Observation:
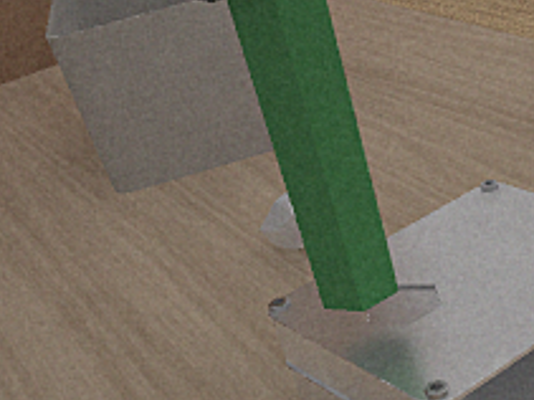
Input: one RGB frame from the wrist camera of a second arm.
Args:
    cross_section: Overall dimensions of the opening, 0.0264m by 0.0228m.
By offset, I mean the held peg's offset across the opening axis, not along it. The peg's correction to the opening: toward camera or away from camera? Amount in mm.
Away from camera, 5.3 mm.

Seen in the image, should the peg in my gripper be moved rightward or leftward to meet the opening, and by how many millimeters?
Rightward, 11.4 mm

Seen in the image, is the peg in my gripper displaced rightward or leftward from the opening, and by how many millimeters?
Leftward, 11.4 mm

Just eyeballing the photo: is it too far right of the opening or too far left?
It's too far left.

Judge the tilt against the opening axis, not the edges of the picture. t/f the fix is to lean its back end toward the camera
false
